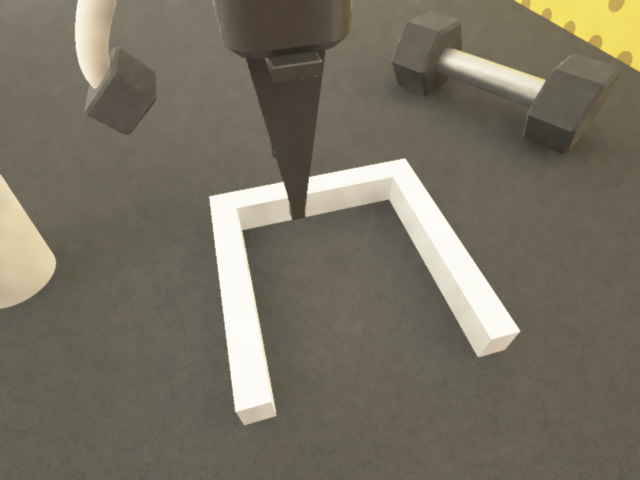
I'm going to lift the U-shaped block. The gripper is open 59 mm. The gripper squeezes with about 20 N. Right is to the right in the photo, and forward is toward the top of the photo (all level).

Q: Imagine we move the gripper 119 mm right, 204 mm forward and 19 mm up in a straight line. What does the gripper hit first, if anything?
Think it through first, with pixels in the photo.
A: Path of the gripper's tip: (287, 182) to (413, 32)
Height above the table: 26 mm to 45 mm
After 213 mm, a finger hits the dumbbell at (421, 55).
Answer: The dumbbell
